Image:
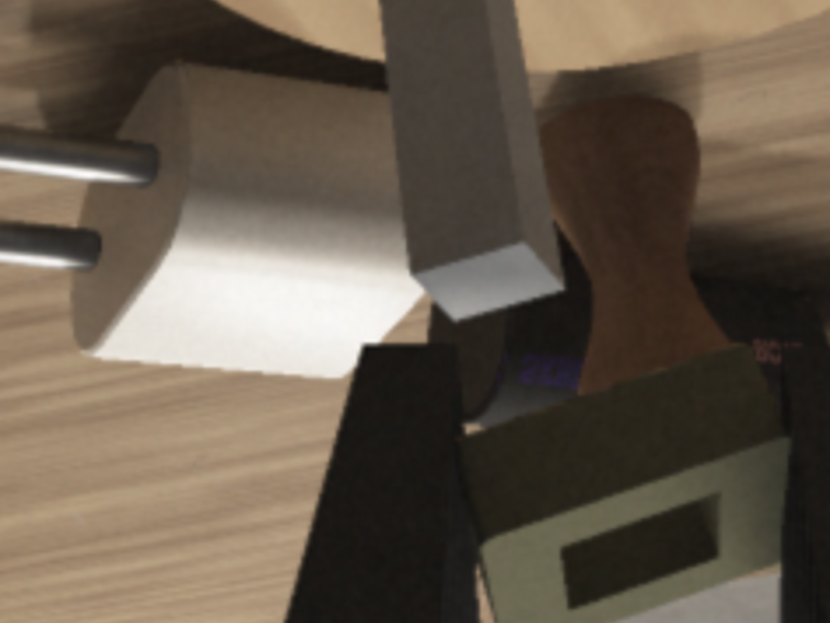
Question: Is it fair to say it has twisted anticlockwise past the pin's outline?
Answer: No
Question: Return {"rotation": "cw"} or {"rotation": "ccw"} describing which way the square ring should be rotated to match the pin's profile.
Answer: {"rotation": "ccw"}
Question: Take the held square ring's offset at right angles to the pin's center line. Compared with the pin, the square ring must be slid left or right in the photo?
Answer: Left
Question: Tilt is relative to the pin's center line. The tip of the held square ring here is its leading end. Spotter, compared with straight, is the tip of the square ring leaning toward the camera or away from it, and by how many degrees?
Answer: Away from the camera, 3.2°
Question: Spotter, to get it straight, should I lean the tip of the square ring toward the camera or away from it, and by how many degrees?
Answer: Toward the camera, 3.2°
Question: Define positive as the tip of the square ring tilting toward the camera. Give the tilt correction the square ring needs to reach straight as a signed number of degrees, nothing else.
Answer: 3.2
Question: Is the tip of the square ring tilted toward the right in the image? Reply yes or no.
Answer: no
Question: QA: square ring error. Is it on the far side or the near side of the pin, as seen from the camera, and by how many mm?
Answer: Far side, 3.3 mm
